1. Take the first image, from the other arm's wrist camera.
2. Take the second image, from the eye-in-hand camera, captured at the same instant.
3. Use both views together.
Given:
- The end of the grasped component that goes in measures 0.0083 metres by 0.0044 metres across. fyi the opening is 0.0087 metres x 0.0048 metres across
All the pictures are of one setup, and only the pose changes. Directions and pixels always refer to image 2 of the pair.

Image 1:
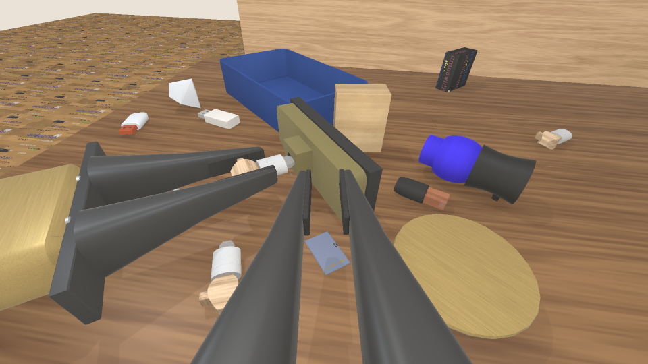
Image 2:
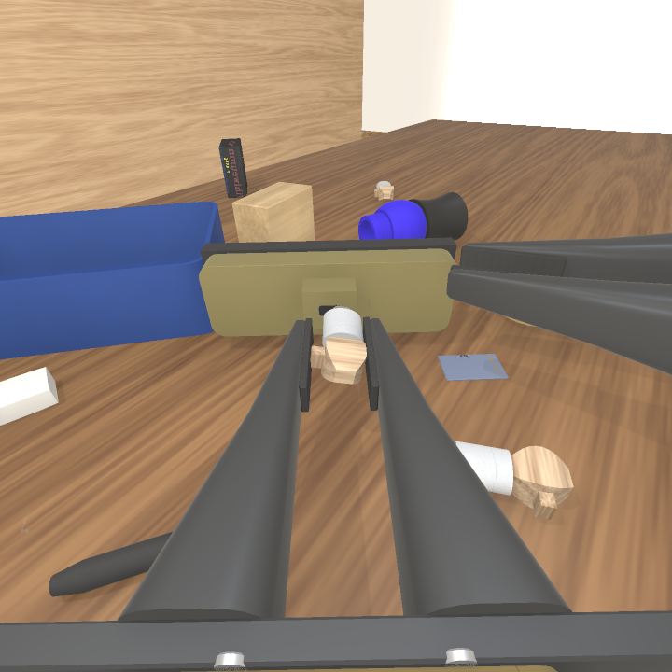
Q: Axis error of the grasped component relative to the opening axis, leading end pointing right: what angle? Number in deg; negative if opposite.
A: 0
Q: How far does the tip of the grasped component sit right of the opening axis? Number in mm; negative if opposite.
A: 5.1
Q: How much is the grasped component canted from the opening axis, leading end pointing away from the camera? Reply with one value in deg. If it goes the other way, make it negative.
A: 0
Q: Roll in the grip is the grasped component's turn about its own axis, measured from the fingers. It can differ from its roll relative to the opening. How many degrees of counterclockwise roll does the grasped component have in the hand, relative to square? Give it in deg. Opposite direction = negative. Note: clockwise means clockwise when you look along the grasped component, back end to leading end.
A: -10
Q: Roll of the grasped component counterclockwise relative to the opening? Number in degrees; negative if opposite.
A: -10

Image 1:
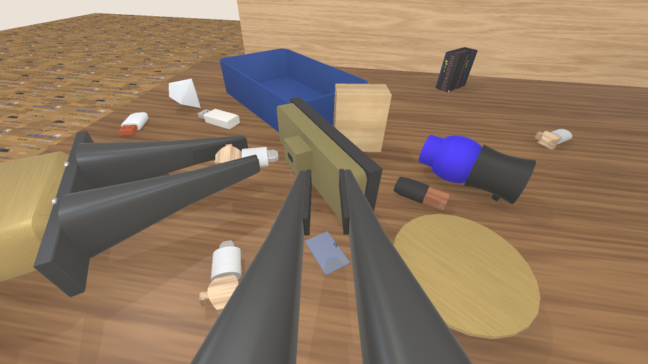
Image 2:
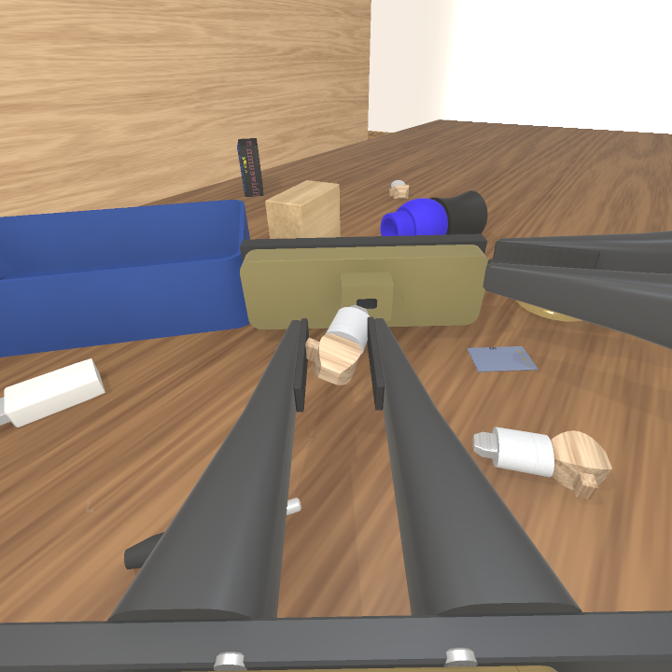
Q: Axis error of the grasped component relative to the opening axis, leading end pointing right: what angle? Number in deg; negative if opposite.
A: 18
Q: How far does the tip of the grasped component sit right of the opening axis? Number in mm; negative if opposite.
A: -3.3
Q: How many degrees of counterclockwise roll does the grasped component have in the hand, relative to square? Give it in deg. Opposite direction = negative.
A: -15
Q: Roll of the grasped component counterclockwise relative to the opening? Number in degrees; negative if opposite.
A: -15

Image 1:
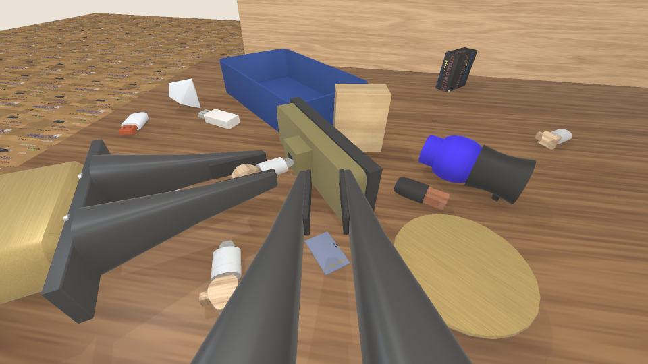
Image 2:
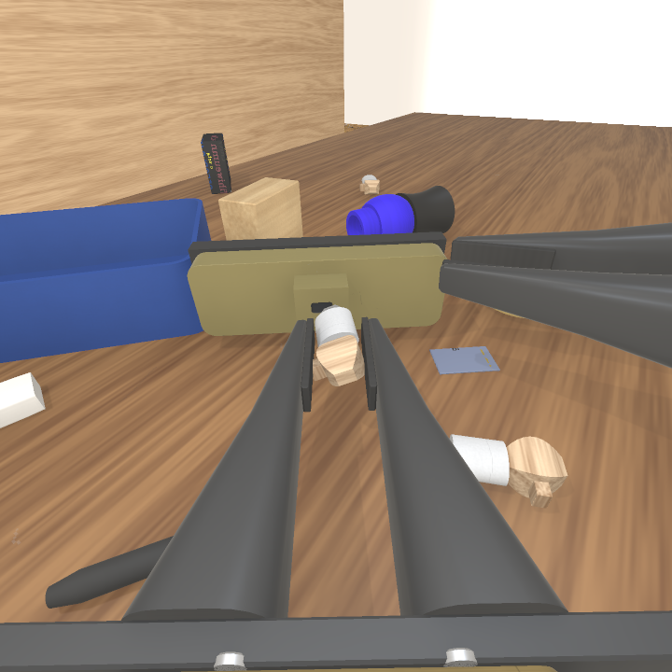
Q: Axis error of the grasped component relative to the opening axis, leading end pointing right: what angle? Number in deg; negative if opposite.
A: -4
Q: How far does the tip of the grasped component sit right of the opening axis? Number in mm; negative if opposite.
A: 3.7
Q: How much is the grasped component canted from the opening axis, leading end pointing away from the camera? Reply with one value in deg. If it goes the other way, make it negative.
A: 0
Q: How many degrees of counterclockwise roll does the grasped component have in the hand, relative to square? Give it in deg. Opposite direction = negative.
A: 17
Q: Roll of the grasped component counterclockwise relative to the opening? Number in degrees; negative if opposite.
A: 17

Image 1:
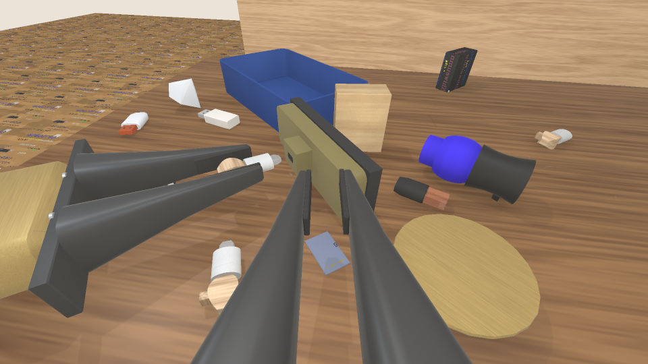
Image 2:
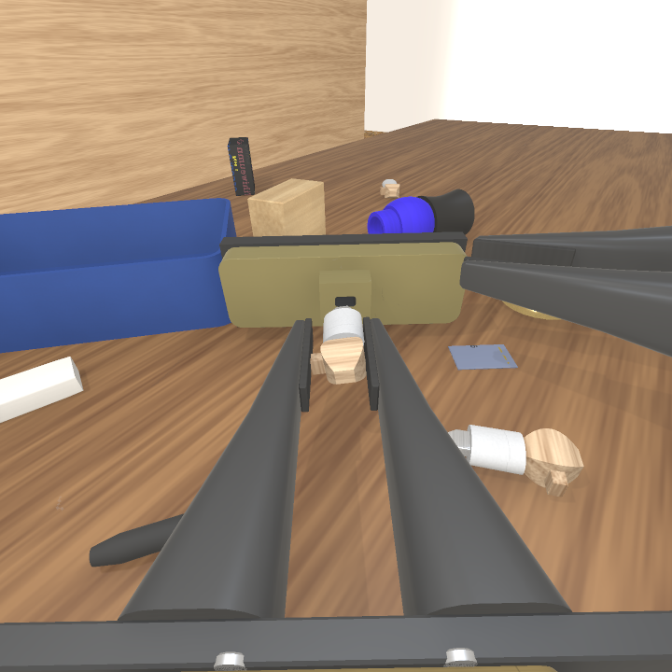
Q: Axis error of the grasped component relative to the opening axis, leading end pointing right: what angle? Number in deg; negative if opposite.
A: 0
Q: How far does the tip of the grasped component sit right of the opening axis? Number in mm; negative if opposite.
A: -1.6
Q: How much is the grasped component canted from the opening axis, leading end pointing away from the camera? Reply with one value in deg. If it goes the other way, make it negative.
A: 0
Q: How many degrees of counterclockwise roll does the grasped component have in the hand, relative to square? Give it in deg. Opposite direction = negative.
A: 8
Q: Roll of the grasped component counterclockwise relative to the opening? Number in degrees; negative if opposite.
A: 8

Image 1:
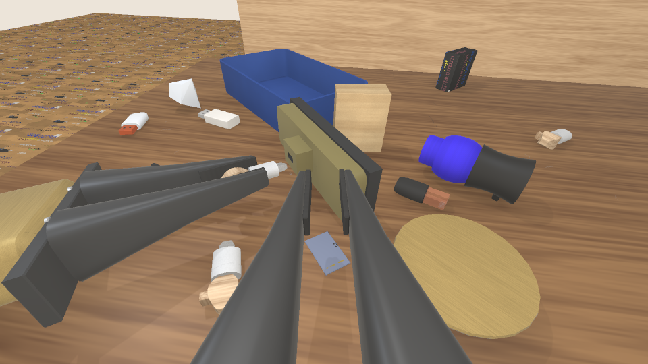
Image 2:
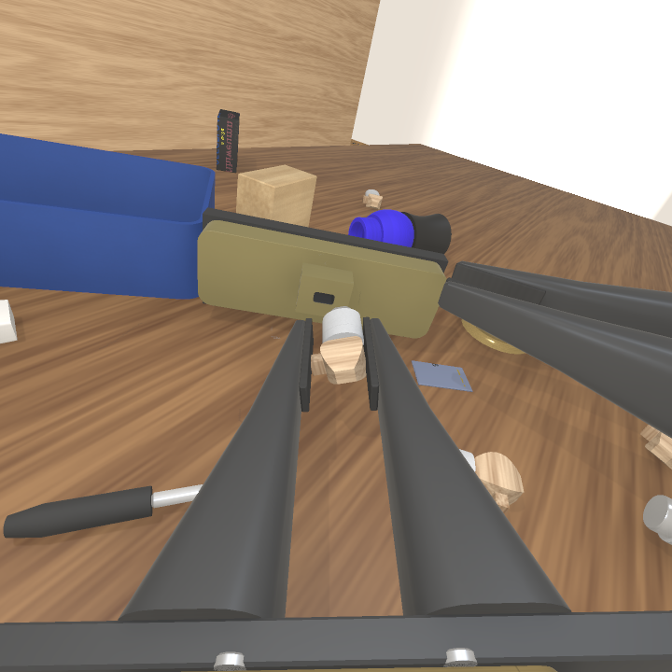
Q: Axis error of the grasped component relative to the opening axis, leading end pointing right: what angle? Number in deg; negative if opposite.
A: -1
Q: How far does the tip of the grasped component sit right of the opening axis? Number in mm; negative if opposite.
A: 7.1
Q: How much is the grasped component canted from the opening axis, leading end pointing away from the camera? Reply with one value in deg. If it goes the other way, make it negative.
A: 0
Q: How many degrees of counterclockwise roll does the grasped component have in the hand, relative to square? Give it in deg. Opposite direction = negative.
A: 9
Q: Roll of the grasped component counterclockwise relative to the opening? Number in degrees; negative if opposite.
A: 22

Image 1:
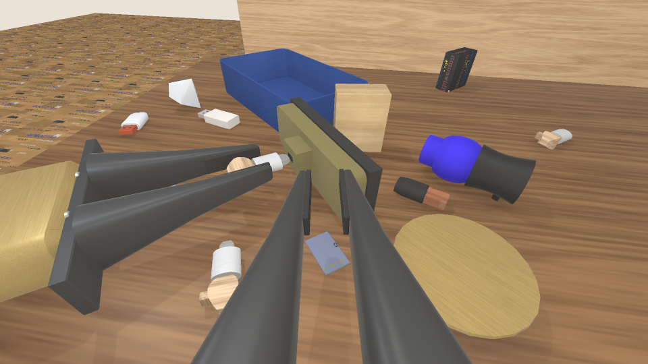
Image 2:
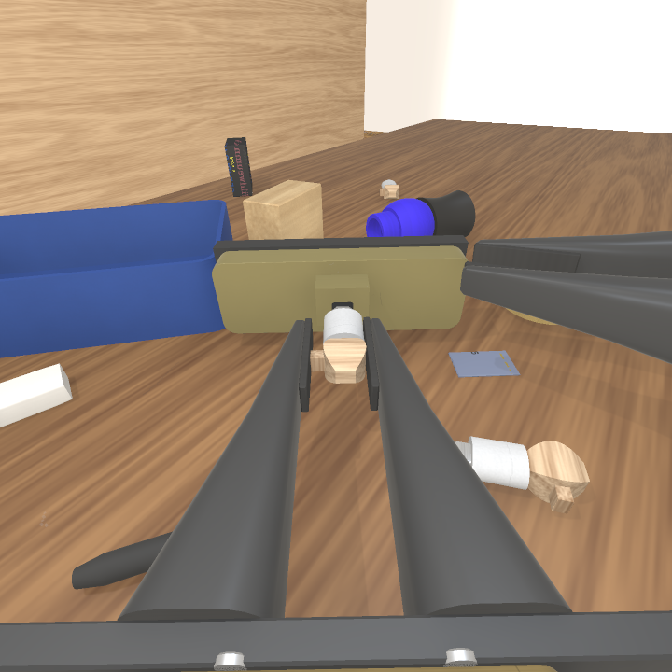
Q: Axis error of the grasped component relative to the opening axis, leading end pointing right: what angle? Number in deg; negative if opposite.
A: 0
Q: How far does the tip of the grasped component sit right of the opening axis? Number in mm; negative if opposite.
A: 0.0
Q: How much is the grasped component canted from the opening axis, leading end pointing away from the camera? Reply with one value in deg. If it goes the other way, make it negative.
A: 0
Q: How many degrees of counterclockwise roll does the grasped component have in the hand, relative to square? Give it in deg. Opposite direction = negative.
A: 0
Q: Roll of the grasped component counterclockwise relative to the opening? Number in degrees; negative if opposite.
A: 0
